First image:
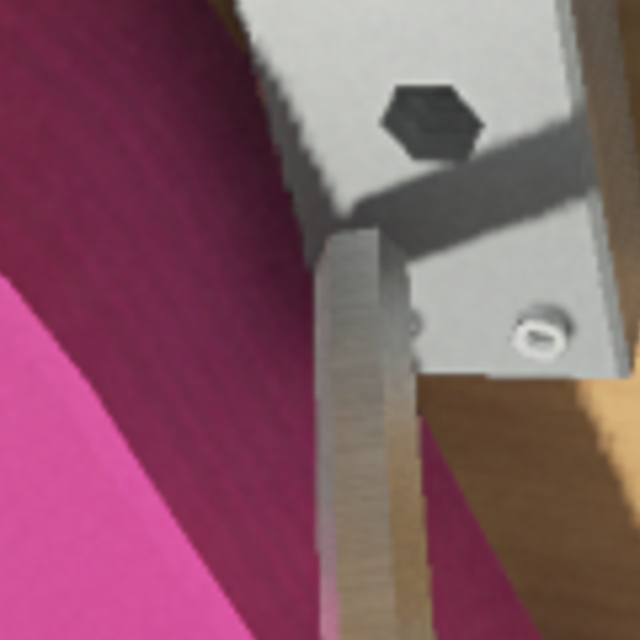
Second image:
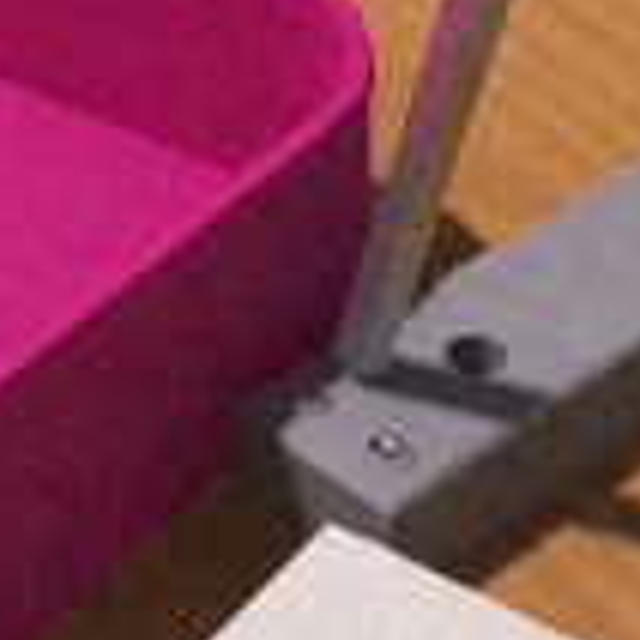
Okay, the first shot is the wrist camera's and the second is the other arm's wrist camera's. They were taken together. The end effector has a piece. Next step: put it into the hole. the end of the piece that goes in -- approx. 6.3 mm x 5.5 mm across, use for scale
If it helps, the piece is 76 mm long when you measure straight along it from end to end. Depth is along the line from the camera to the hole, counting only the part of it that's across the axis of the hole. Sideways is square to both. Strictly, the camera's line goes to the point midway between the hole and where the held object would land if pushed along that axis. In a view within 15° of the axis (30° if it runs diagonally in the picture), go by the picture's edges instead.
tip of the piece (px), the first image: (361, 258)
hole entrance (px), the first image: (432, 123)
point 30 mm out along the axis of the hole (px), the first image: (308, 472)
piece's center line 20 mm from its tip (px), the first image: (368, 477)
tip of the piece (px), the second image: (362, 354)
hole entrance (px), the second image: (476, 354)
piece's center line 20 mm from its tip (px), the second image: (406, 219)
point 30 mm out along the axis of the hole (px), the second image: (491, 103)
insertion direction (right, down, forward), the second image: [0.04, 0.82, 0.57]
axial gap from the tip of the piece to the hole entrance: 2 mm
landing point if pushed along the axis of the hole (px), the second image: (362, 368)
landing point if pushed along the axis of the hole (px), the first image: (368, 240)
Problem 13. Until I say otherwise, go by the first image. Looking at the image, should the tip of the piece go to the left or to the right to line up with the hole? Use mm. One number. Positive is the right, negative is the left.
1
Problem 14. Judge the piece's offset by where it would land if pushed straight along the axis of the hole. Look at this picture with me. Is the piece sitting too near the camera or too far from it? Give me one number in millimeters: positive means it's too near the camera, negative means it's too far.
-12 mm
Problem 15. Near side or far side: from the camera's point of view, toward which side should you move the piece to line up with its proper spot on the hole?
Near side
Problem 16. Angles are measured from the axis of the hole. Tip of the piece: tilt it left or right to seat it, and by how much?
Right by 14°
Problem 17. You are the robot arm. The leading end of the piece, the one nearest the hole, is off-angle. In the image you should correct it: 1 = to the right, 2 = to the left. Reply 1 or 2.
1
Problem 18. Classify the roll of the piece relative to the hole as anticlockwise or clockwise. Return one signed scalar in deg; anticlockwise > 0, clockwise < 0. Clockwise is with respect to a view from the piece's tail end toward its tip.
-1
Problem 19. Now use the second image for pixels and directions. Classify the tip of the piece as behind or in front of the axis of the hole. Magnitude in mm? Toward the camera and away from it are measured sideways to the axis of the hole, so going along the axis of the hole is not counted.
in front, 3 mm
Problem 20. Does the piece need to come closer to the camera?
No.
